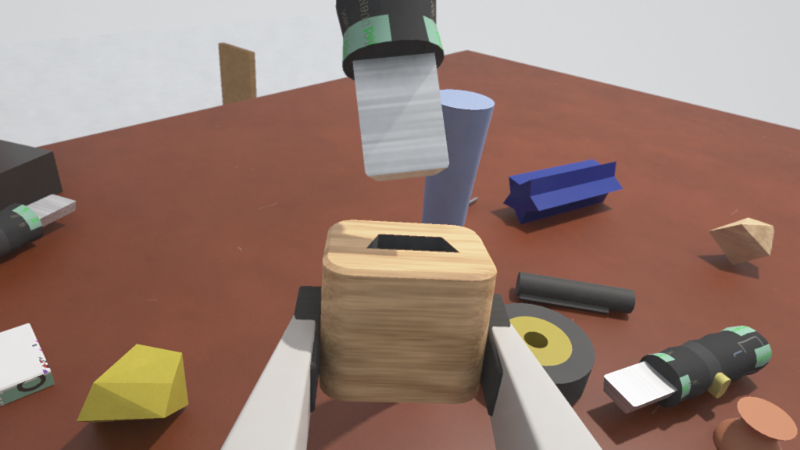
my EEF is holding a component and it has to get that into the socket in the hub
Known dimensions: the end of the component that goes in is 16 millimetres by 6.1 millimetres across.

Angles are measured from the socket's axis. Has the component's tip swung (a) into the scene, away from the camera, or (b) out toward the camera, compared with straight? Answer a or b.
b
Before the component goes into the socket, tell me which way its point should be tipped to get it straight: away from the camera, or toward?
Away
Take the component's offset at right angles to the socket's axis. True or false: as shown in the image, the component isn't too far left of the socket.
False
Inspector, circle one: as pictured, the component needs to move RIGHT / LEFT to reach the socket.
Right
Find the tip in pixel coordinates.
[407, 175]
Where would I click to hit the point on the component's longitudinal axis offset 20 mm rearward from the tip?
[395, 77]
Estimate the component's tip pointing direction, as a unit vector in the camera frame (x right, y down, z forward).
[0.12, 0.98, -0.13]
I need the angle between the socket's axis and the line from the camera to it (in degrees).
68
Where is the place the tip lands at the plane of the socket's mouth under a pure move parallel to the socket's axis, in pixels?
[401, 242]
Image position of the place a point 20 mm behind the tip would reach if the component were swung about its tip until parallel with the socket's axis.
[416, 68]
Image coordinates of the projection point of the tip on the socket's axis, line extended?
[418, 175]
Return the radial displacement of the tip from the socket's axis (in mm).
2
